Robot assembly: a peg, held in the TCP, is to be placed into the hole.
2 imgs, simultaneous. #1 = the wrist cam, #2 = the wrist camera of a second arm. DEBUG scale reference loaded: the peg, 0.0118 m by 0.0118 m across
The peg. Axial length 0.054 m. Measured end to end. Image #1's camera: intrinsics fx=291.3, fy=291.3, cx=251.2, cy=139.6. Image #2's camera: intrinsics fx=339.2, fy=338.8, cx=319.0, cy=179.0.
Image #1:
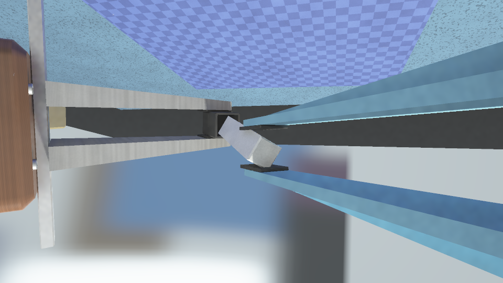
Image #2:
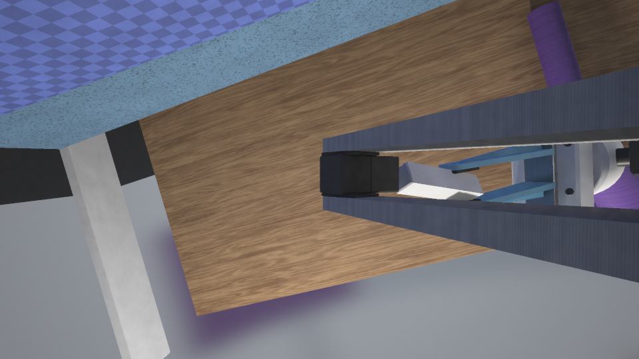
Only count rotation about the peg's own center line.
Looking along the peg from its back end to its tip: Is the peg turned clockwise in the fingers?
Yes

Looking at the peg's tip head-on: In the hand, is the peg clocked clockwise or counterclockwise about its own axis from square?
Counterclockwise

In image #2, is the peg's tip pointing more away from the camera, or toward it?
Toward
